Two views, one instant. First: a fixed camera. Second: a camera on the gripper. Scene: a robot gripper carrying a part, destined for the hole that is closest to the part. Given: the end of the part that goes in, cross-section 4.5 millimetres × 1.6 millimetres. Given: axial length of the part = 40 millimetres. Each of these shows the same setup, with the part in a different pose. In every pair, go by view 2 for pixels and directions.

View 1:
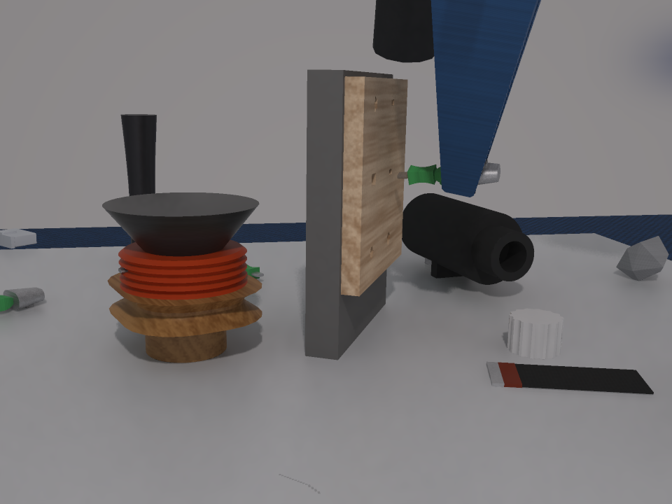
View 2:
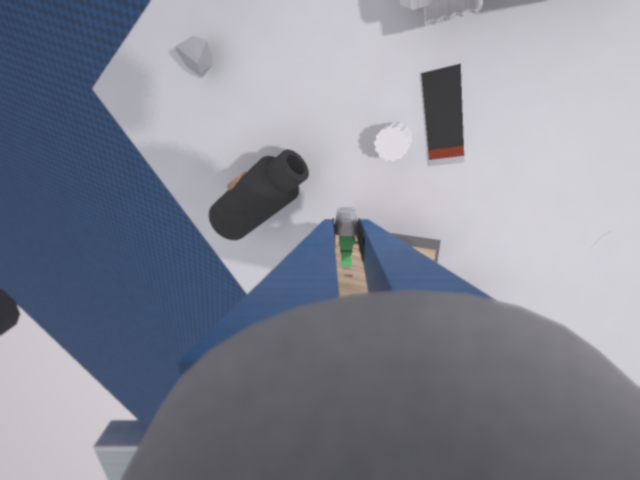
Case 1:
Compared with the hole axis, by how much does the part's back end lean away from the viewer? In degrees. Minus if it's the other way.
-5

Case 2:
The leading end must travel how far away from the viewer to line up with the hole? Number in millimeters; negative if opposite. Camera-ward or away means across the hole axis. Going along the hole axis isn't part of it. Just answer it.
-1.9

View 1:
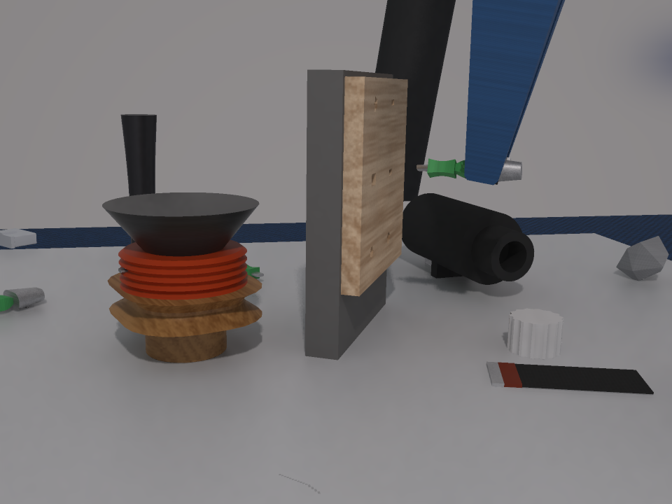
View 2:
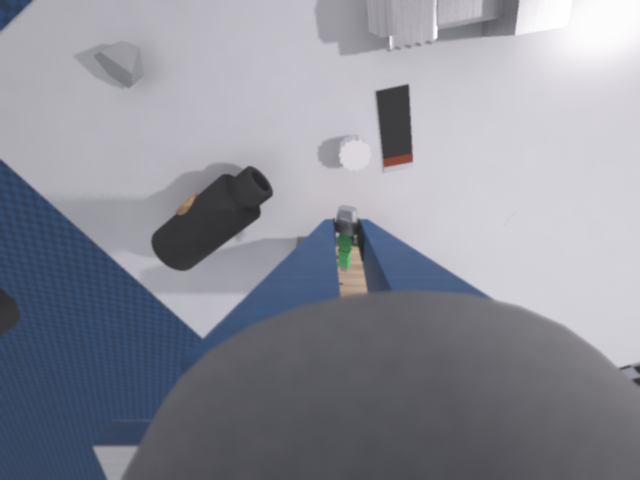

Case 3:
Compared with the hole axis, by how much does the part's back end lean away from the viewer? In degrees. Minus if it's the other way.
-1

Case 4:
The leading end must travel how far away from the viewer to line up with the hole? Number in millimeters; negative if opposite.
2.3
